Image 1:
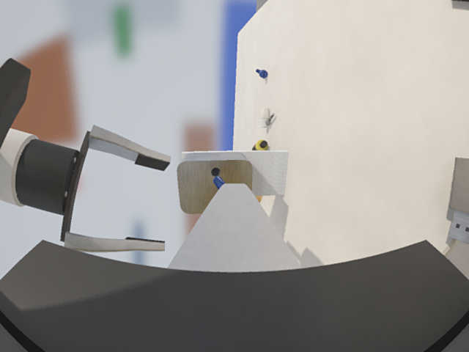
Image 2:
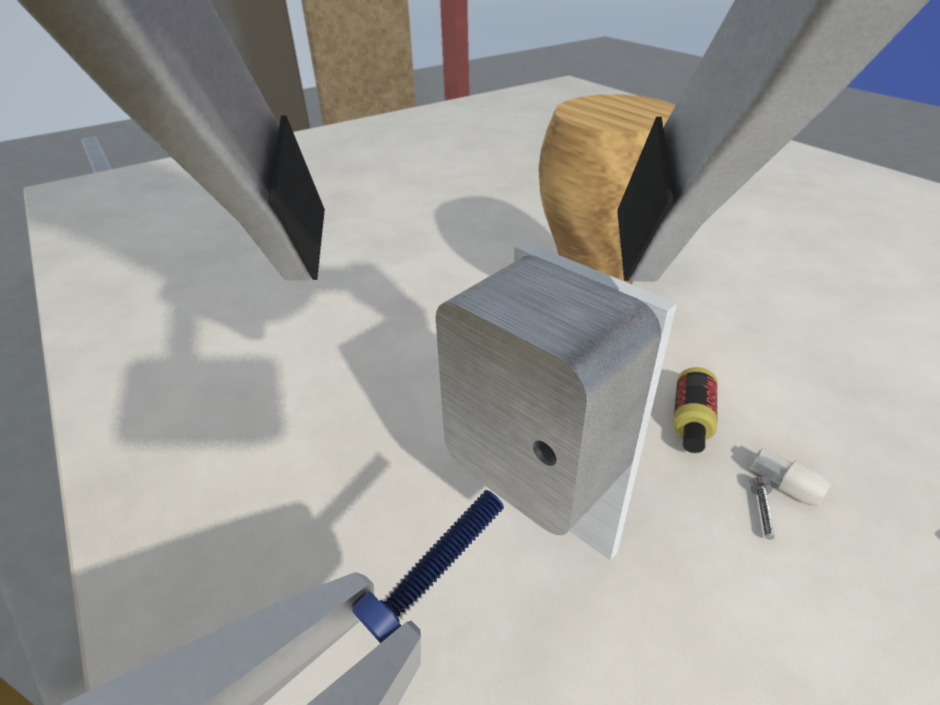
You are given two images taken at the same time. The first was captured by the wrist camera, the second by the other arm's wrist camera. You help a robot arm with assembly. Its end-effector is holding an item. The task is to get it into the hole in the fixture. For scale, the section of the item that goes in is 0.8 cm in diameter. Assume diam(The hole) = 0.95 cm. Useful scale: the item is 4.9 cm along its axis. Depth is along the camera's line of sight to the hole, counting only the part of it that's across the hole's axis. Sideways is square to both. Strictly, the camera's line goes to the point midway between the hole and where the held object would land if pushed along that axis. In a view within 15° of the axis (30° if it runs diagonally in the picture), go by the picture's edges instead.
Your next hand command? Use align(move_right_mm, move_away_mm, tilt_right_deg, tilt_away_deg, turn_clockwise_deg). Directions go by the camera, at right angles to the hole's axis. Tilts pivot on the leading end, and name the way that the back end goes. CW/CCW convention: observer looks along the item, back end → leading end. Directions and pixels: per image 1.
align(-0.5, -0.1, -12, -2, 0)
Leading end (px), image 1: (217, 180)
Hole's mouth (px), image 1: (215, 172)
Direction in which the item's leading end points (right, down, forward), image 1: [-0.32, -0.32, 0.89]
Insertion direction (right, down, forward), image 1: [-0.13, -0.32, 0.94]
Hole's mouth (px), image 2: (544, 453)
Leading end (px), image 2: (494, 499)
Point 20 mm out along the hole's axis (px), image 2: (502, 490)
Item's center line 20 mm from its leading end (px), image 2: (447, 549)
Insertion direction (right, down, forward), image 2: [0.69, -0.46, 0.56]
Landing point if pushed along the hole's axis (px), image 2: (544, 454)
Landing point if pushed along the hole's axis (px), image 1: (216, 172)
